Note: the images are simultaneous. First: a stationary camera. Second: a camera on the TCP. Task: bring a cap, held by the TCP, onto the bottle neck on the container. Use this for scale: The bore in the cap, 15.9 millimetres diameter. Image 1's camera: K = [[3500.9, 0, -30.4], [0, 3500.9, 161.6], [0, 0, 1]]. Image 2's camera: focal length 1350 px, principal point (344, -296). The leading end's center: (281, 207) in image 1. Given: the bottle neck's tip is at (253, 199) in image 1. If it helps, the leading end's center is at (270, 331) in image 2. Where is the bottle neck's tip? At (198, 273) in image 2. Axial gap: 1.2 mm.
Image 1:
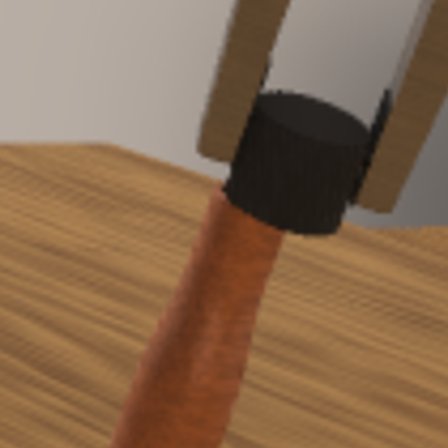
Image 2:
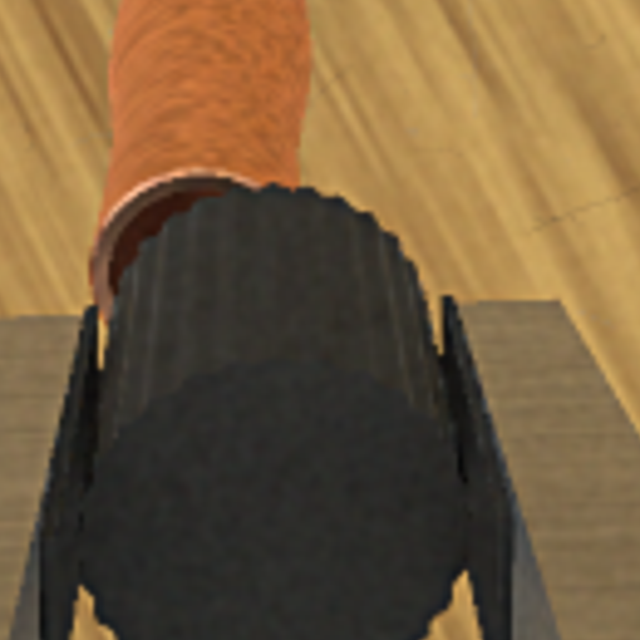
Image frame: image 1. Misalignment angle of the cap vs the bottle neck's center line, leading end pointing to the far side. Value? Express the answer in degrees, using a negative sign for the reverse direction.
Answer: 2
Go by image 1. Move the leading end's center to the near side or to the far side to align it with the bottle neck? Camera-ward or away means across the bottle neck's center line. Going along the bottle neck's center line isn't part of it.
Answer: Far side
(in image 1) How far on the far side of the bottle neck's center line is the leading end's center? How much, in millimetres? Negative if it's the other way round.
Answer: -3.0
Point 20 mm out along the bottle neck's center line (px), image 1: (290, 97)
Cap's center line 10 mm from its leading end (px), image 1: (300, 157)
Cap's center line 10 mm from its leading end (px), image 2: (273, 436)
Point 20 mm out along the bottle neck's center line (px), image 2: (185, 484)
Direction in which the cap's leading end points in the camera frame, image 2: [-0.07, -0.16, 0.98]
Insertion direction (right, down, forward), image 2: [-0.07, -0.14, 0.99]
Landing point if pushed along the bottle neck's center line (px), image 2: (269, 320)
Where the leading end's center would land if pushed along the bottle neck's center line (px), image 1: (279, 214)
